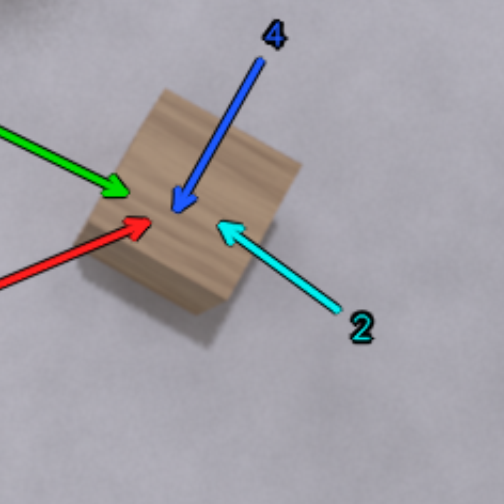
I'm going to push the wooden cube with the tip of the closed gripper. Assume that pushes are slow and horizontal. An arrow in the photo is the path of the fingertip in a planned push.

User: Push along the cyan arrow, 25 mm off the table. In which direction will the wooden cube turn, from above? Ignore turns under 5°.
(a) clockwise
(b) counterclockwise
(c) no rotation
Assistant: c
